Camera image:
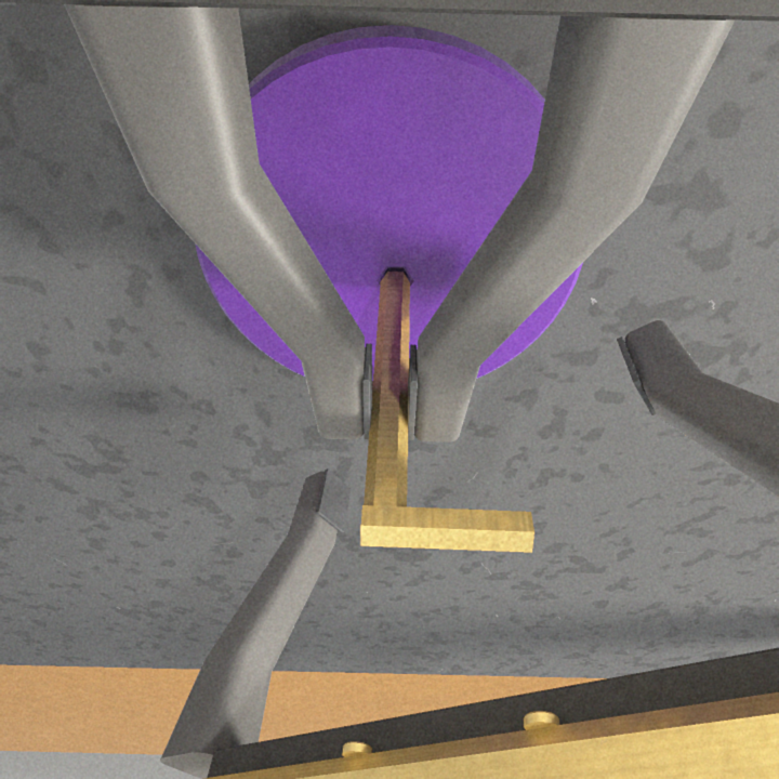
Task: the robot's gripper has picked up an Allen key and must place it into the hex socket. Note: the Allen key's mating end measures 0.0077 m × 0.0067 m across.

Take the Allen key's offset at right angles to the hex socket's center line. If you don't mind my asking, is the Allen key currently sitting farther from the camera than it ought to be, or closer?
closer
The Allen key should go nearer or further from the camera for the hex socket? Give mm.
Further, 0.8 mm.
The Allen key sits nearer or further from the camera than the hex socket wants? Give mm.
Nearer, 0.8 mm.
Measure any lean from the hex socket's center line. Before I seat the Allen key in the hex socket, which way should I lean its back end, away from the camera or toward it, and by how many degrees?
Toward the camera, by 2 degrees.
